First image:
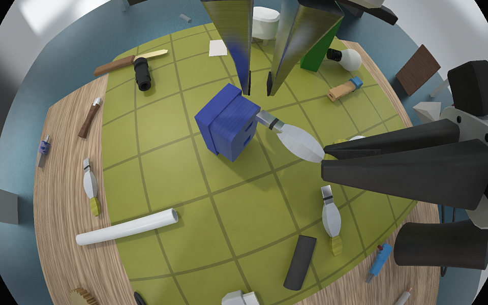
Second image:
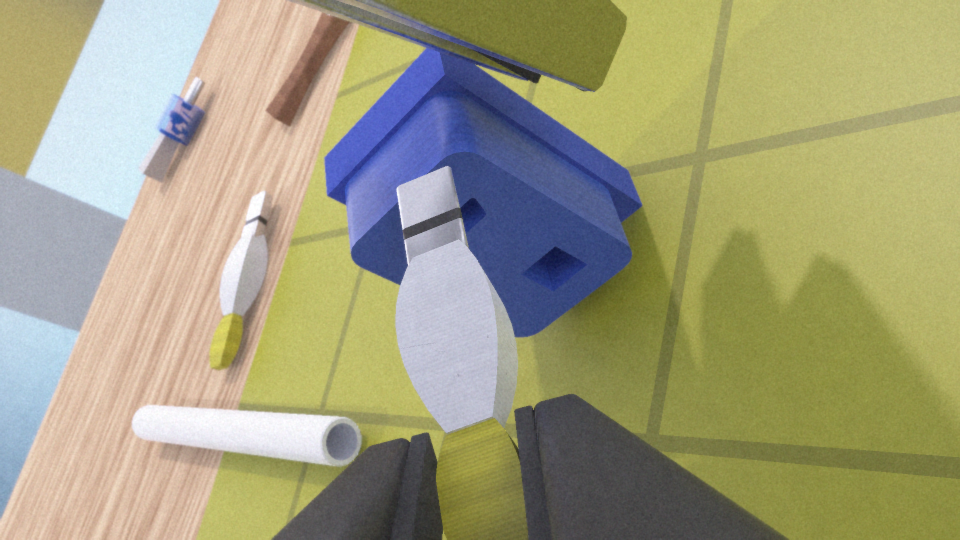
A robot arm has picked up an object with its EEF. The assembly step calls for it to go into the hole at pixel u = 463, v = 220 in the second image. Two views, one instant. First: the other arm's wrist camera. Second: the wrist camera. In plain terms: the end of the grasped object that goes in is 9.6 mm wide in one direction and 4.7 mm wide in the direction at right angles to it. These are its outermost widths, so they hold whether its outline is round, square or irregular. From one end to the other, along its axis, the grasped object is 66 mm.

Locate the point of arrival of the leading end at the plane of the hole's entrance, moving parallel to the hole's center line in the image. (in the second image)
(425, 173)

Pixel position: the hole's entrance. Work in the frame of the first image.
(249, 127)

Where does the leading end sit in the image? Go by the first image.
(258, 114)

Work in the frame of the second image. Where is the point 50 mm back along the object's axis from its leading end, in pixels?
(479, 454)

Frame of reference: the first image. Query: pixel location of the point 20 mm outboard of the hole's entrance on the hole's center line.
(273, 143)

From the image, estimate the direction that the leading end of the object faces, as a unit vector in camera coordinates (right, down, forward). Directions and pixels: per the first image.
[-0.81, -0.56, 0.17]

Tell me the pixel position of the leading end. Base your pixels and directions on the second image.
(428, 185)

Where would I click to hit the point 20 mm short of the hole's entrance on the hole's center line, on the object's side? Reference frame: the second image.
(482, 307)

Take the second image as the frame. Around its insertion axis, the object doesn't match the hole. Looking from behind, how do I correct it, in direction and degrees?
Counter-clockwise by 26°

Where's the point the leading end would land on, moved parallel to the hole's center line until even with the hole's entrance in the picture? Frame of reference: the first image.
(254, 112)

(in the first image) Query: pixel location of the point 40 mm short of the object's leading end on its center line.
(313, 151)

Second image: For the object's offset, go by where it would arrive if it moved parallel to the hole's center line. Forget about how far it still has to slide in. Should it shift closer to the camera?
No

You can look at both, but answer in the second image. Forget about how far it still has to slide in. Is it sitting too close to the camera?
Yes

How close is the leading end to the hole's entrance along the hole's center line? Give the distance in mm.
2.9 mm
